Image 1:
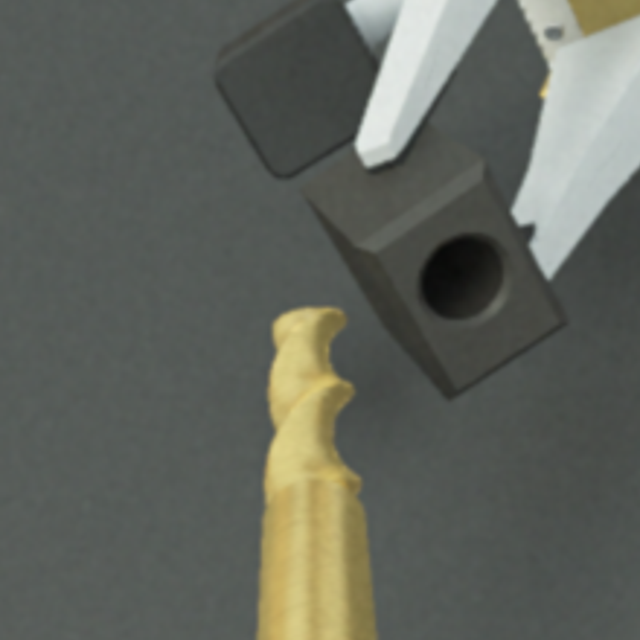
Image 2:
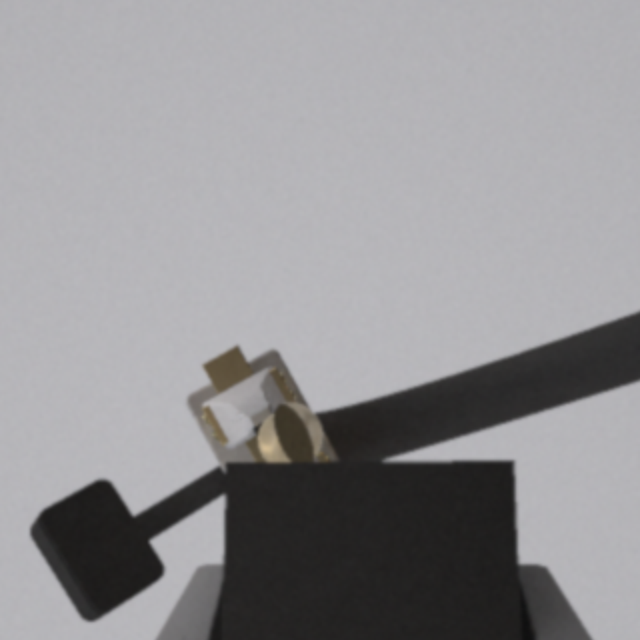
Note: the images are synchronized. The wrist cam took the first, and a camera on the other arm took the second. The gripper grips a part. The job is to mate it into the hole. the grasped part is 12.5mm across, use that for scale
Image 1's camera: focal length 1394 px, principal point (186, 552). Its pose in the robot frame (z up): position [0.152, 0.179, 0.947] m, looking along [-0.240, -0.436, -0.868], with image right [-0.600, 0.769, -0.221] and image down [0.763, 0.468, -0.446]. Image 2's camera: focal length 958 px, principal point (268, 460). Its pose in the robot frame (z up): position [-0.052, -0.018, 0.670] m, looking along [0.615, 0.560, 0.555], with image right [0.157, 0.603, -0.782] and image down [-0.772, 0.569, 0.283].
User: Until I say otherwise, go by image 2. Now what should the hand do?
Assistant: Tilt the part's back end 7 deg right and 12 deg toward the bottom of the picture, pivoting on its leading end. Shift the part 10.9 mm right and 26.2 mm toward the bottom of the picture. Then guide it straight in.

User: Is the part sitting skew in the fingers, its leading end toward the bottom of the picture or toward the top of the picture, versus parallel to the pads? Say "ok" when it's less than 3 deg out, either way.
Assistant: ok
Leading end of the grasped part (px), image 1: (309, 324)
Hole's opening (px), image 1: (465, 281)
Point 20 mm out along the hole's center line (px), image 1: (507, 319)
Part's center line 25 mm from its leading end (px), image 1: (311, 380)
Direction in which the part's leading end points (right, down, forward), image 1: [0.07, -0.48, 0.87]
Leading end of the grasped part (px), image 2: (293, 437)
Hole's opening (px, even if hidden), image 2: (359, 587)
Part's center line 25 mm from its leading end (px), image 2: (289, 439)
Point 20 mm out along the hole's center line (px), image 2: (361, 594)
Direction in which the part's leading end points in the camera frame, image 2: [0.01, 0.01, -1.00]
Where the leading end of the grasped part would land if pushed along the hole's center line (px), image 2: (292, 432)
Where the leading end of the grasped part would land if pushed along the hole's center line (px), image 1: (304, 317)
